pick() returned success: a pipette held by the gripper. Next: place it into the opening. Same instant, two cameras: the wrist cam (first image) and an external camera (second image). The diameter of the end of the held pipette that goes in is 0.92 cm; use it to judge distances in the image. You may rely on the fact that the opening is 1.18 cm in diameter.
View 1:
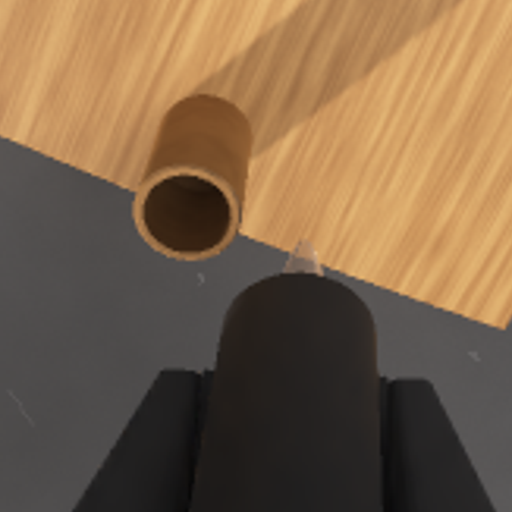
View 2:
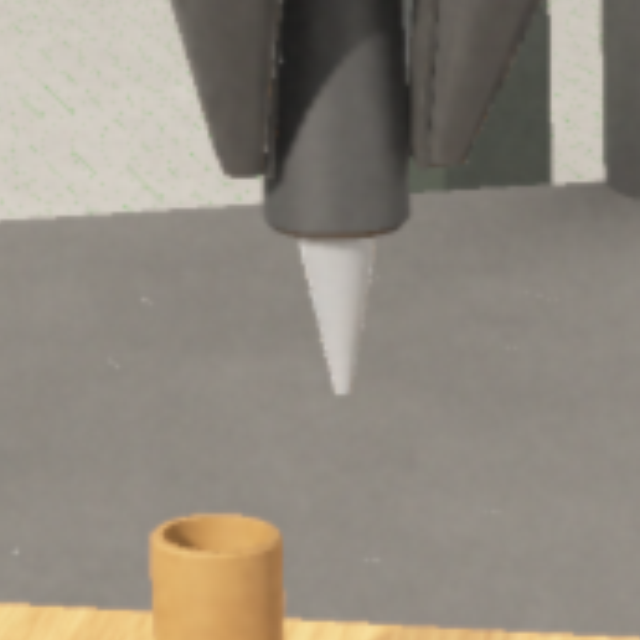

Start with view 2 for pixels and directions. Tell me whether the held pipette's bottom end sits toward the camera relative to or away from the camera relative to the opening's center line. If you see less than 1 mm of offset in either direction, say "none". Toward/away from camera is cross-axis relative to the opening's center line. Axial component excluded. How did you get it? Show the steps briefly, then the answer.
View 2: tip at [343, 391], opening at [216, 533]
View 1: tip at [304, 245], opening at [187, 214]
Let g be the gap along the axis, d the offset away from view 2's camera, and s the offset to the right in view 2
s ≈ 14.3 mm
In view 2 it looks 15.4 mm out along the axis: 0.95 g + 0.31 d - 0.01 s = 15.4
In view 1 it looks 0.5 mm out along the axis: 0.47 g - 0.88 d + 0.02 s = 0.5
Solving: g = 14.0 mm, d = 7.2 mm
=> Away

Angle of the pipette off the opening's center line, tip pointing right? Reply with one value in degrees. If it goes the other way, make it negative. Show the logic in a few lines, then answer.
Tip at [343, 391]
30 mm back along its center line: [333, 126]
If it were straight, that would be at [336, 126]
The difference has a component of 3.1 px left
At about 9.21 px/mm, that's 3.1 / 9.21 = 0.3 mm
Its tail end leans asin(0.3 / 30) = 1° that way, so its tip points right
=> 1
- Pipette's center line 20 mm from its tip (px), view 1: [298, 338]
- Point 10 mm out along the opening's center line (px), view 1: [178, 251]
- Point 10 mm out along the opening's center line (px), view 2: [213, 445]
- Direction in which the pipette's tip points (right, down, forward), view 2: [0.05, 0.99, 0.12]
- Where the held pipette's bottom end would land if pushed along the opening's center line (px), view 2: [346, 513]
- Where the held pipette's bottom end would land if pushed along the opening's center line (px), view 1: [306, 194]
